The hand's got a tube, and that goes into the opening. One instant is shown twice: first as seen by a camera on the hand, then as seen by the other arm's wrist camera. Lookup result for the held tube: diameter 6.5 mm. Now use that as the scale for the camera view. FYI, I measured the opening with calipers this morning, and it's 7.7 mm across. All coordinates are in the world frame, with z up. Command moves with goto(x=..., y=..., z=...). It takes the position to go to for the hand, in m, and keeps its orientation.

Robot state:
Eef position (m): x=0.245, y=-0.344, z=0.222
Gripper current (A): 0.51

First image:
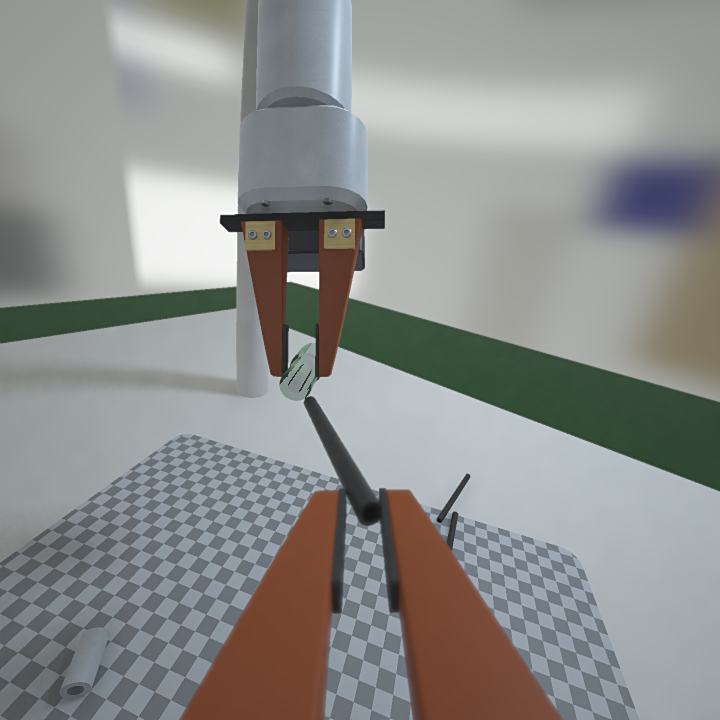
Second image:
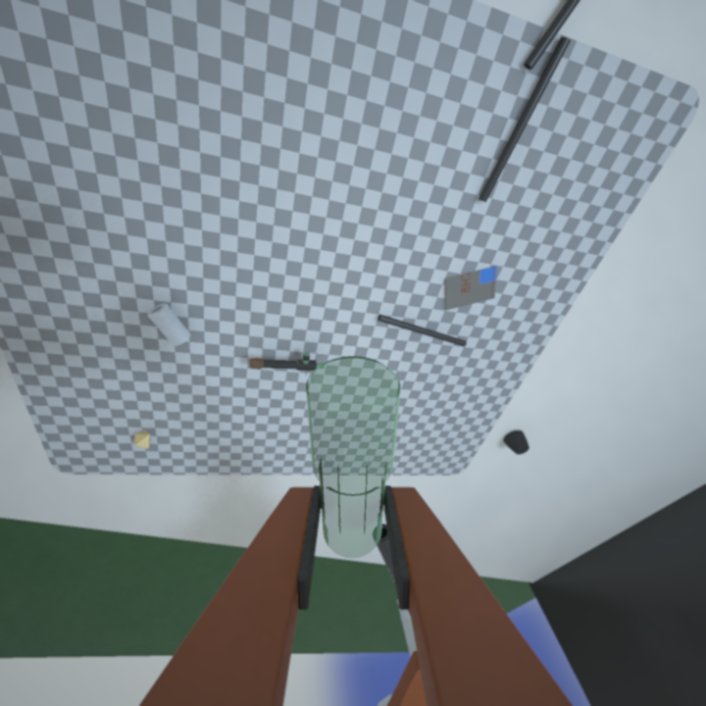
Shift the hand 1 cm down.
goto(x=0.245, y=-0.344, z=0.212)
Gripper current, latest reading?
0.51 A
